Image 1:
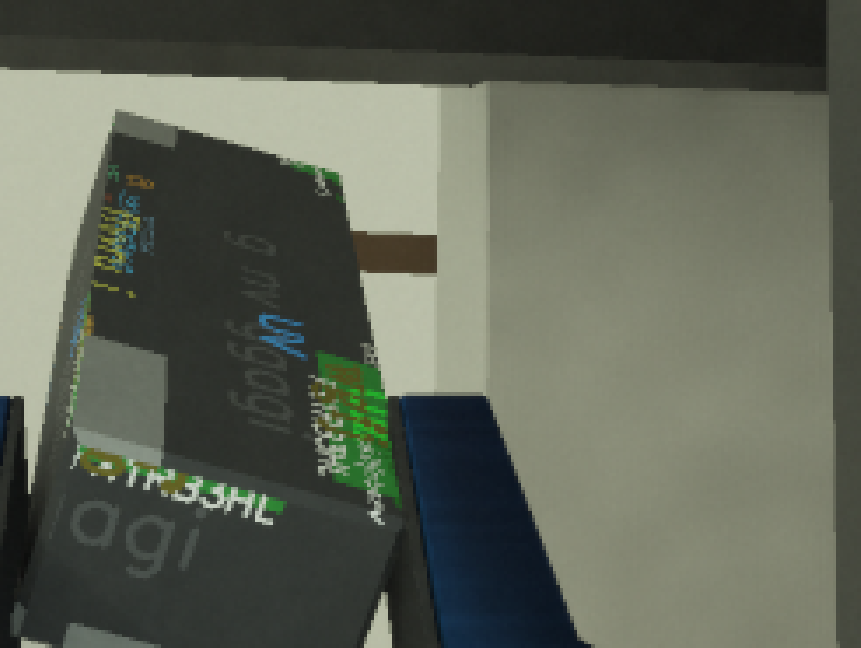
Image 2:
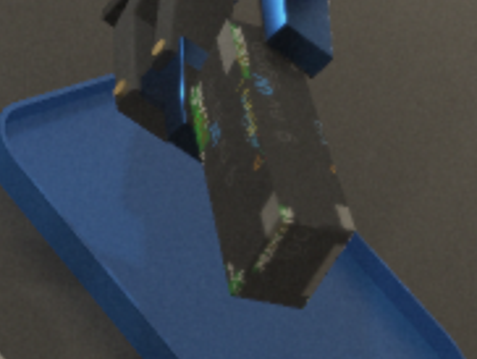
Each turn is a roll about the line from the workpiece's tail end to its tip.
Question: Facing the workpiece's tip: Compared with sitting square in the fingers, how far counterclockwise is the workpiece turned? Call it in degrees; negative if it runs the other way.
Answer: 17

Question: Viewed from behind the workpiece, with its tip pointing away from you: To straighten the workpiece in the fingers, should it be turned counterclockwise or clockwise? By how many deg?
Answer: Counterclockwise, 17°

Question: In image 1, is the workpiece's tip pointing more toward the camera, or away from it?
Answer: Away
